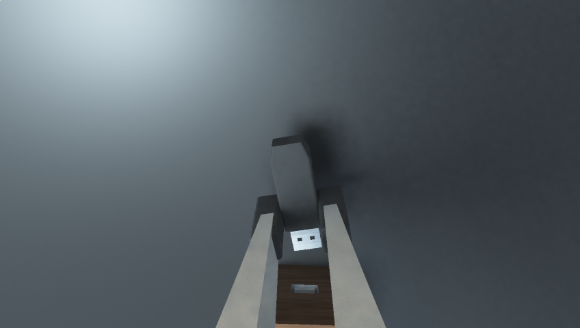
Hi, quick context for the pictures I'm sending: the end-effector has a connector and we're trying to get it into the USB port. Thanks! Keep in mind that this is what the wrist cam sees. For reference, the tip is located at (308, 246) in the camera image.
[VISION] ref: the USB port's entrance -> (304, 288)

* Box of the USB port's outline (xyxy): [291, 284, 318, 293]
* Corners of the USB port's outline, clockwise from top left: (291, 284), (318, 285), (318, 293), (291, 292)
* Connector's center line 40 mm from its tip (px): (291, 162)
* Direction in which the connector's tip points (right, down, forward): [0.18, 0.88, 0.43]
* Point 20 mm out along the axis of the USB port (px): (306, 256)
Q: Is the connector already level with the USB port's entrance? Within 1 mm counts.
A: No
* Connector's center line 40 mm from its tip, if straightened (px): (313, 162)
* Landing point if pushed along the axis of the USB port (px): (305, 296)
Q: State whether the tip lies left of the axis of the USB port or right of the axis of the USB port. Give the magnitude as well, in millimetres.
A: Right, 0.5 mm
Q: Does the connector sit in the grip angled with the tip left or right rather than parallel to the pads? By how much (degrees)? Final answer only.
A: 0°
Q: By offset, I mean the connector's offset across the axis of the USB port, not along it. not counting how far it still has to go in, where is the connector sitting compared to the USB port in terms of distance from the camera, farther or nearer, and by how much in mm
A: nearer, 4.3 mm
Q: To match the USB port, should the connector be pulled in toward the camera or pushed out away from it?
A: Pushed out
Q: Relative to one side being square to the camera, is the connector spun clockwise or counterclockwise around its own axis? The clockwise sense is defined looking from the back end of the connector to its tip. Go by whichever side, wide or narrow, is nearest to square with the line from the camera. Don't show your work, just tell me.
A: Clockwise
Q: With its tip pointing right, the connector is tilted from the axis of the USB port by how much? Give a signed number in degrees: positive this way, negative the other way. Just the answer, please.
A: 12
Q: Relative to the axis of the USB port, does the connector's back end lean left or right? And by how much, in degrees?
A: Left, 12°
